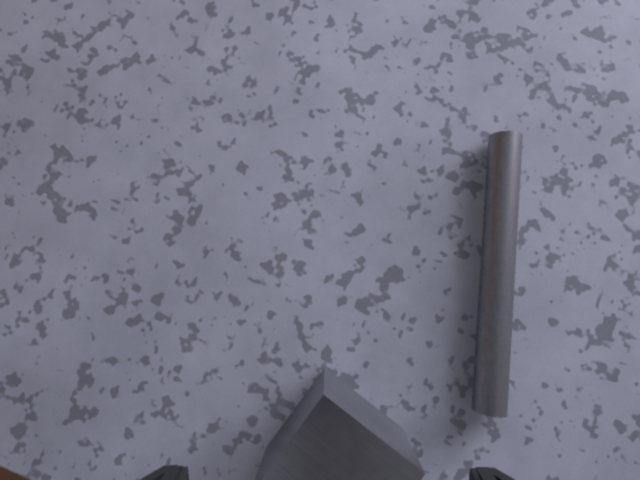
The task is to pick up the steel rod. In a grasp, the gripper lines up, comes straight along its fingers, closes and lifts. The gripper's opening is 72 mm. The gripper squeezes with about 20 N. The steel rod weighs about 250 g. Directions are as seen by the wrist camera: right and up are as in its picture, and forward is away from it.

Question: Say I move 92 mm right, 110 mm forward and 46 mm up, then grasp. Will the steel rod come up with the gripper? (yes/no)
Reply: yes

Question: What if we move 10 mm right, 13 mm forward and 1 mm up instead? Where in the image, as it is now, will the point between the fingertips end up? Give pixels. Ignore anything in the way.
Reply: [363, 447]
